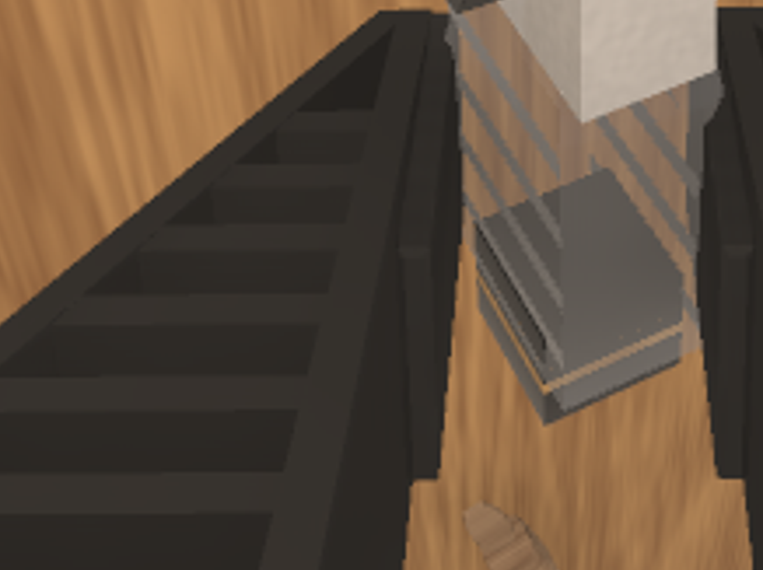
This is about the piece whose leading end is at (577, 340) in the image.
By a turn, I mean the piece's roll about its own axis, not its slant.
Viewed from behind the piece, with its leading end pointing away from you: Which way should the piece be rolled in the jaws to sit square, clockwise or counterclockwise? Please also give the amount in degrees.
Clockwise, 27 deg

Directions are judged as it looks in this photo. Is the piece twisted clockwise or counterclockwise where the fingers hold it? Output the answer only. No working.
Counterclockwise
